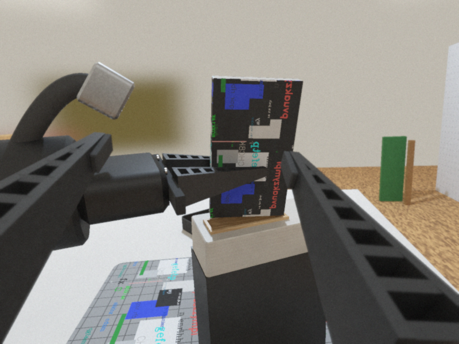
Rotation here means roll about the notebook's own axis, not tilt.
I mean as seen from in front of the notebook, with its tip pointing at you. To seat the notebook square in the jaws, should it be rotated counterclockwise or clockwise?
clockwise
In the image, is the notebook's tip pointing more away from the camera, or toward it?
away
